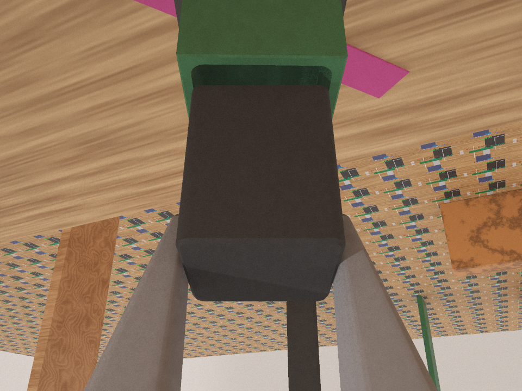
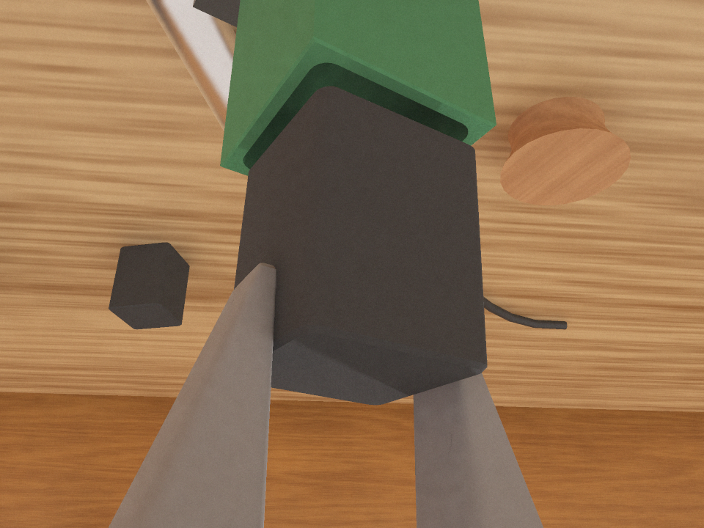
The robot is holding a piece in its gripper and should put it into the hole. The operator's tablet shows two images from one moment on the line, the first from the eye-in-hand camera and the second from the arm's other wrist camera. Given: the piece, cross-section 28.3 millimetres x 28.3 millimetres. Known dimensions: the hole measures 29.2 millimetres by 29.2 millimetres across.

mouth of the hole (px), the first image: x=260, y=111
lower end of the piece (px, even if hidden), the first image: x=260, y=128
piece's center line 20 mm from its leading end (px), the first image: x=260, y=203
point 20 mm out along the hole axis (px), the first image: x=260, y=187
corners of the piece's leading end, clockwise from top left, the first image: x=194, y=85, x=326, y=85, x=313, y=163, x=207, y=163
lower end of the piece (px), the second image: x=357, y=160
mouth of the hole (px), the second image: x=352, y=148
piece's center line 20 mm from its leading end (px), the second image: x=353, y=271
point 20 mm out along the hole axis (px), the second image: x=352, y=250
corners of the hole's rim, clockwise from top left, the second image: x=319, y=56, x=475, y=129, x=375, y=213, x=237, y=165
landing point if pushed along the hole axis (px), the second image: x=357, y=142
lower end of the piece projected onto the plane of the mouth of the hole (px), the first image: x=260, y=115
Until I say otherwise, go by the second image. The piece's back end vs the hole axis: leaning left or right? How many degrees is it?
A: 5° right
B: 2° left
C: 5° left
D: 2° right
B
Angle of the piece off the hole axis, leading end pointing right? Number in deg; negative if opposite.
2
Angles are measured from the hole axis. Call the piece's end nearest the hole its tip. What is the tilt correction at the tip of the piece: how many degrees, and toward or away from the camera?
3° away from the camera
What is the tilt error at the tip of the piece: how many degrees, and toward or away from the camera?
3° toward the camera
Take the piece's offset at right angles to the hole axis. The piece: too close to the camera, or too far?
Too close
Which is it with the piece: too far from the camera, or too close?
Too close to the camera, 1.4 mm.
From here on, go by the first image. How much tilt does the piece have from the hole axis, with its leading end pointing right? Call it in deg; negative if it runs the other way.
0
